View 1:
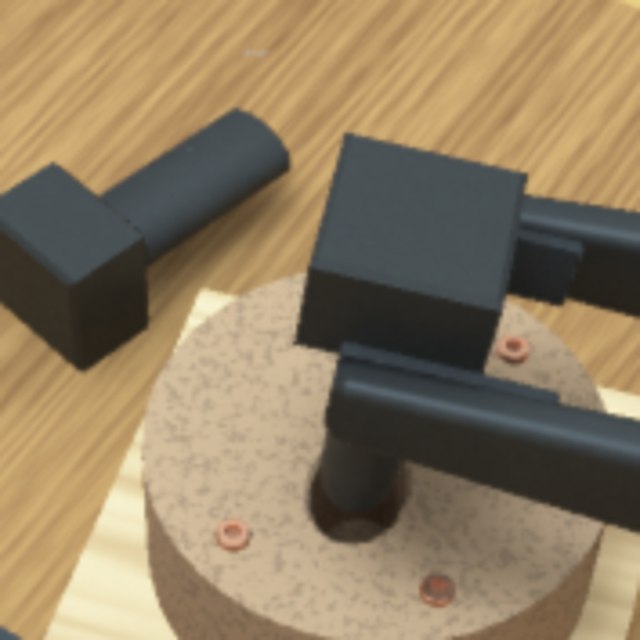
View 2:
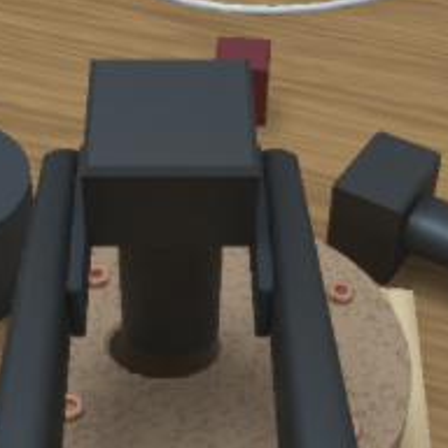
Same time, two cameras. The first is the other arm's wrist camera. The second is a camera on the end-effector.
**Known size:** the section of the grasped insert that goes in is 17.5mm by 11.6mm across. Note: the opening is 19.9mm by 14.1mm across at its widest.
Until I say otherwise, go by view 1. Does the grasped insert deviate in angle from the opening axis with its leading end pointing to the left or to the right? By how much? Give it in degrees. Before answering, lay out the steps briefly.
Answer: Leading end at (358, 466)
50 mm back along its center line: (415, 242)
If it were straight, that would be at (377, 238)
The difference has a component of 38.0 px to the right
At about 7.84 px/mm, that's 38.0 / 7.84 = 4.8 mm
Its top leans asin(4.8 / 50) = 6° that way, so its leading end points to the left
Final answer: 6 degrees left
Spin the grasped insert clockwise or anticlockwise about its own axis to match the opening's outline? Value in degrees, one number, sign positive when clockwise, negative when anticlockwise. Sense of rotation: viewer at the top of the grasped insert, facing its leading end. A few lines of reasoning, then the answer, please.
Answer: Across its leading end, its midline runs from (324, 458) to (393, 474)
Matched to the opening, that would run from (325, 456) to (392, 477)
So it's rolled about 6° anticlockwise
Final answer: 6
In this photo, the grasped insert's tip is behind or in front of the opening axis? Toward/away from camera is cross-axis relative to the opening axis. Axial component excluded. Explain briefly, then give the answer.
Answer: View 1: leading end at (358, 466), opening at (358, 486)
View 2: leading end at (170, 331), opening at (162, 344)
Let g be the gap along the axis, d the offset away from view 1's camera, and s the offset to the right in view 1
s ≈ -0.2 mm
In view 1 it looks 3.0 mm out along the axis: 0.58 g + 0.81 d = 3.0
In view 2 it looks 1.5 mm across the axis (right is positive): 1.0 d + 0.09 s = 1.5
Solving: g = 3.1 mm, d = 1.5 mm
Final answer: Behind
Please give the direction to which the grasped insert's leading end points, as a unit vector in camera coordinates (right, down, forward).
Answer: [-0.09, 0.61, 0.79]
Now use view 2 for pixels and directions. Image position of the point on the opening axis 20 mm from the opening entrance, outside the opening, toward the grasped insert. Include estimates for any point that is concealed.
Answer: (160, 268)
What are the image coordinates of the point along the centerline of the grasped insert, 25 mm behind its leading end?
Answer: (170, 243)
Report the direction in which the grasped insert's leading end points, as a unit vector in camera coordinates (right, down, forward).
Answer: [0.00, 0.72, 0.69]
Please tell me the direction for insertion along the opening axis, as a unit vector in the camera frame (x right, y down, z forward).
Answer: [0.01, 0.79, 0.62]
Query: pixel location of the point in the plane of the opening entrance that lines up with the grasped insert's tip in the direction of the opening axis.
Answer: (170, 342)
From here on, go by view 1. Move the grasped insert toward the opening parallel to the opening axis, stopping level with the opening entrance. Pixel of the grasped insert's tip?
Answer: (357, 478)
